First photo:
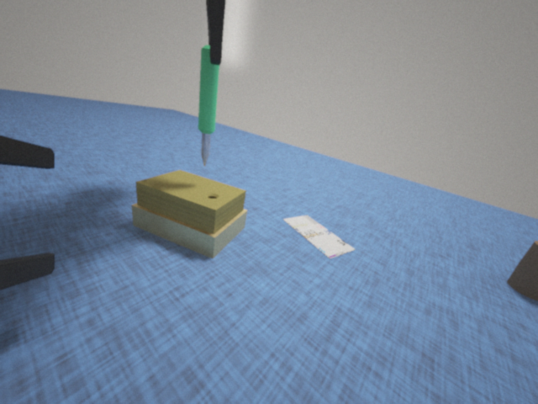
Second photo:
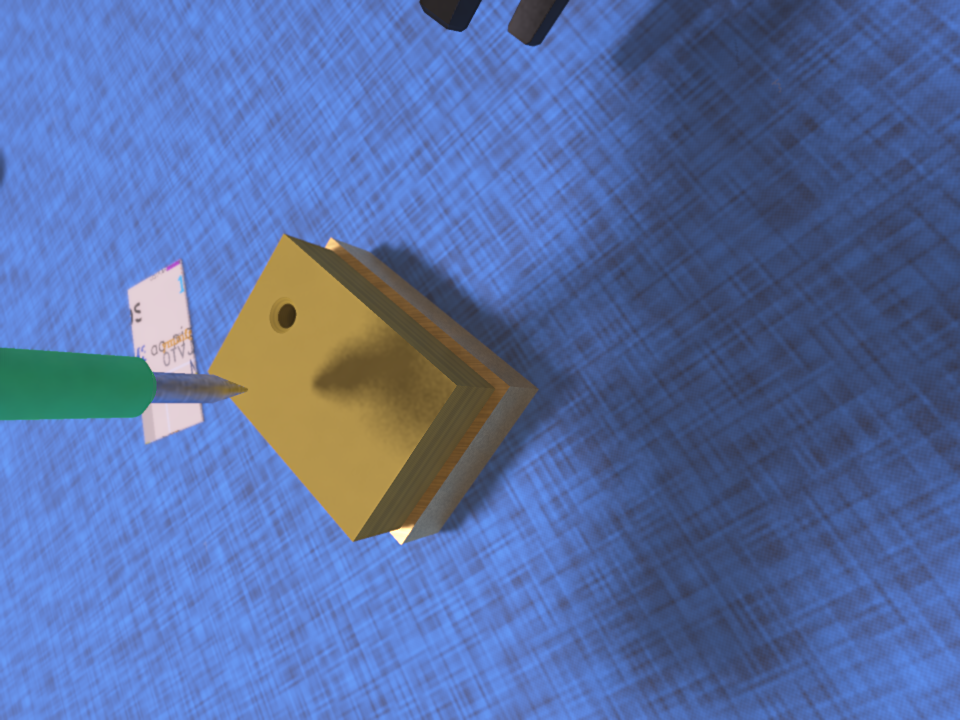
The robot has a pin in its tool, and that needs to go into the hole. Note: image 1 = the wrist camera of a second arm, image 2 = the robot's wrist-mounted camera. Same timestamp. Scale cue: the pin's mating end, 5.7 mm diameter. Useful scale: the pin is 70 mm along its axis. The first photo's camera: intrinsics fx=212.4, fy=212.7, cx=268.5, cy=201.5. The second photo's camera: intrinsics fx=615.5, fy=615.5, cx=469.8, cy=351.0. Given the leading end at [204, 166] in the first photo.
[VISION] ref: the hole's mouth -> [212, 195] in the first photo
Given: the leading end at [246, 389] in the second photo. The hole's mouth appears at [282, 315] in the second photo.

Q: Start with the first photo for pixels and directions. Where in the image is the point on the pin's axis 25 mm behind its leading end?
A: [206, 128]
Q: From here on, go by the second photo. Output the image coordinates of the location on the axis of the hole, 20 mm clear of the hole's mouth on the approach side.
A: [210, 301]
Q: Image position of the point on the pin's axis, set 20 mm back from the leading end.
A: [157, 387]
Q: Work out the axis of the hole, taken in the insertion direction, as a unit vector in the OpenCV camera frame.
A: [0.48, 0.09, 0.87]
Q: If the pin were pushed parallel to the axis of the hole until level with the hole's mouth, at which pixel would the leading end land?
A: [296, 392]
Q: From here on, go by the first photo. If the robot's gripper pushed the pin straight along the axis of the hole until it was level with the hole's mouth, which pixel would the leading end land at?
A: [203, 185]
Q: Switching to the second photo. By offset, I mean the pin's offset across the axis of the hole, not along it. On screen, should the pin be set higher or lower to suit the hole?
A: higher
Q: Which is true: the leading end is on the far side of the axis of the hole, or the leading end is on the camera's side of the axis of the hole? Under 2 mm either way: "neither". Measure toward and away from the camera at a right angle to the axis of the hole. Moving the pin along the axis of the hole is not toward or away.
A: camera's side
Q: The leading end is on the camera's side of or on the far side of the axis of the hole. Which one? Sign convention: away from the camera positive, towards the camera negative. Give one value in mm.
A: -7.4
